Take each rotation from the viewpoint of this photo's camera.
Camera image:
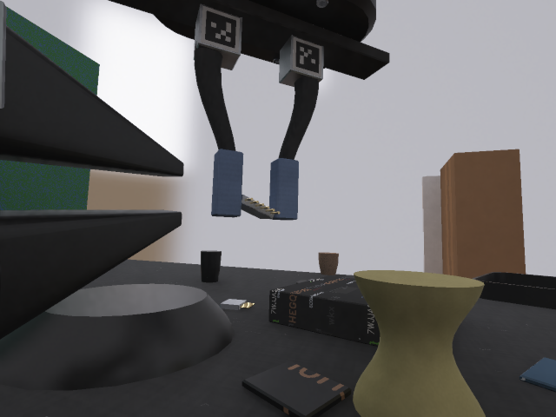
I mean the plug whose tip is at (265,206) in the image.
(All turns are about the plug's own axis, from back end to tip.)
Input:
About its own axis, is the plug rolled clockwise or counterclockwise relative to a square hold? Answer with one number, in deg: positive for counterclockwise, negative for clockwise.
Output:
-21

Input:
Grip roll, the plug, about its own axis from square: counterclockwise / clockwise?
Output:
Clockwise
